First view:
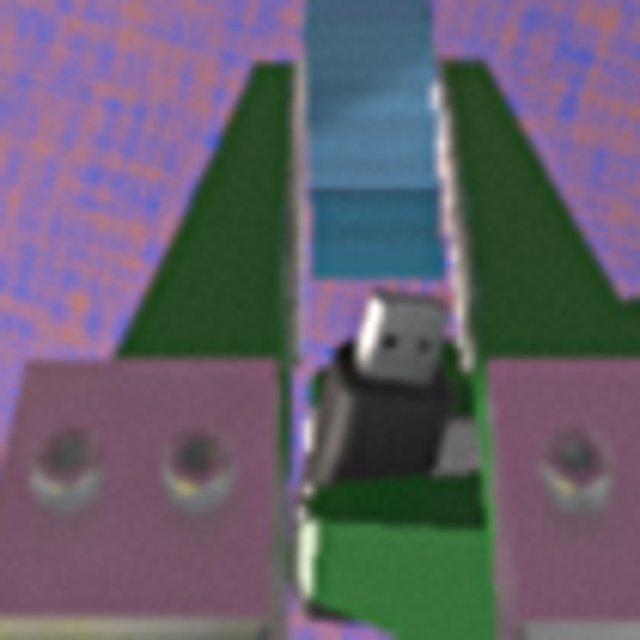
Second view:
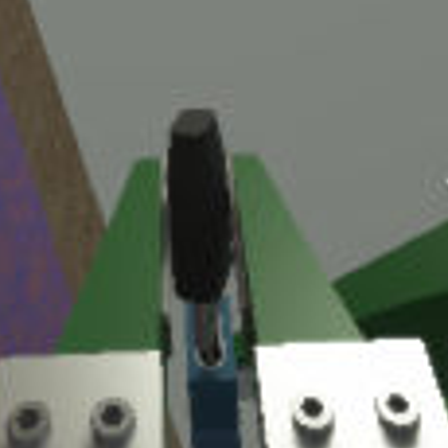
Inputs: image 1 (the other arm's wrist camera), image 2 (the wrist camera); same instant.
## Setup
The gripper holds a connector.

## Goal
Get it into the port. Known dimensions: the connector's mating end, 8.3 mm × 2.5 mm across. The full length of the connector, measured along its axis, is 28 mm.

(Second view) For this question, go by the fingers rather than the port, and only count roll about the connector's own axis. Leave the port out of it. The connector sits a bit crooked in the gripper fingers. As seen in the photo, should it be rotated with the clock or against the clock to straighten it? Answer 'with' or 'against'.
against

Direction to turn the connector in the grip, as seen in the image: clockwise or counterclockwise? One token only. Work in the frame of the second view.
counterclockwise

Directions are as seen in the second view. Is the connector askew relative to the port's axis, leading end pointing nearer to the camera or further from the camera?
Nearer

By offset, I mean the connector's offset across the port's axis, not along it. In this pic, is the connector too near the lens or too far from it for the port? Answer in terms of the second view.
Too near

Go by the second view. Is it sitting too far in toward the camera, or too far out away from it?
Too far in toward the camera

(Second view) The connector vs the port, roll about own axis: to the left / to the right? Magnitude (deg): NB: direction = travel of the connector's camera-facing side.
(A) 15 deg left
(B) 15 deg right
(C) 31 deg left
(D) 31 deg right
A

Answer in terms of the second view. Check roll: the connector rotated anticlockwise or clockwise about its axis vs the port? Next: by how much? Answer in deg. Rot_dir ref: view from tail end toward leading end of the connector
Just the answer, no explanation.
Clockwise, 15 deg
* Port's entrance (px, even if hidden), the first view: x=377, y=256
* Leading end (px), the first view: x=412, y=298
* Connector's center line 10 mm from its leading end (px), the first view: x=386, y=402
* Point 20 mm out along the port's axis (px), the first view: x=386, y=474
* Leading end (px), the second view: x=208, y=333
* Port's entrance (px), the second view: x=209, y=336
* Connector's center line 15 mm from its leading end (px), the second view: x=200, y=219
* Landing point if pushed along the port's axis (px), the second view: x=209, y=357
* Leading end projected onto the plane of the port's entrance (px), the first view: x=410, y=255
